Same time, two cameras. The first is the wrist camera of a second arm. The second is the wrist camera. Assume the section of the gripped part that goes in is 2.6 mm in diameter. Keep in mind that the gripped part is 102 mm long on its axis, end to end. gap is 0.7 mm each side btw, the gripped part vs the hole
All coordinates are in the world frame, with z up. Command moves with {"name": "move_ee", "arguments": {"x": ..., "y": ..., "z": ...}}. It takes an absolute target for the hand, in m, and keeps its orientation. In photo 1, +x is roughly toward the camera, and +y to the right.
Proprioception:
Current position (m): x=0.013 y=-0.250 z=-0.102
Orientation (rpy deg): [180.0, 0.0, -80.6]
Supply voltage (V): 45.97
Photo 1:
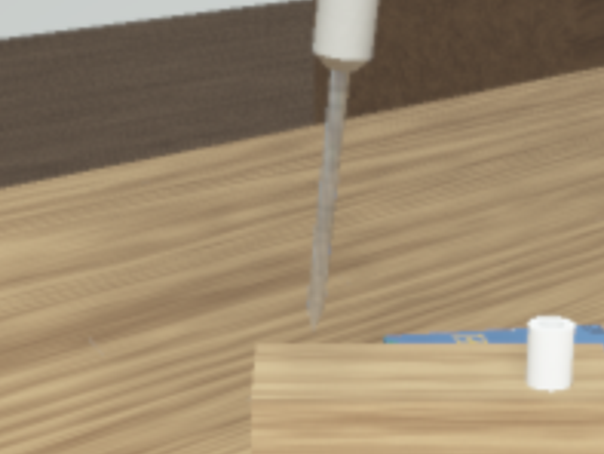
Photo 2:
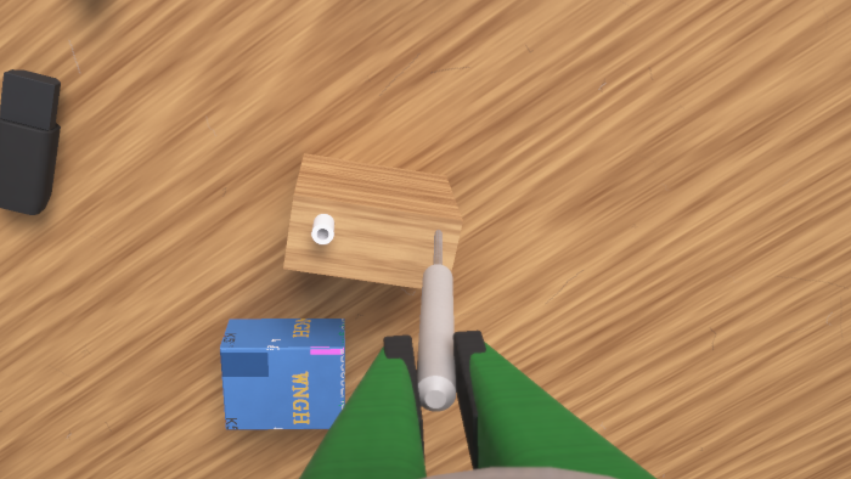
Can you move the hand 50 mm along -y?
{"name": "move_ee", "arguments": {"x": 0.013, "y": -0.300, "z": -0.102}}
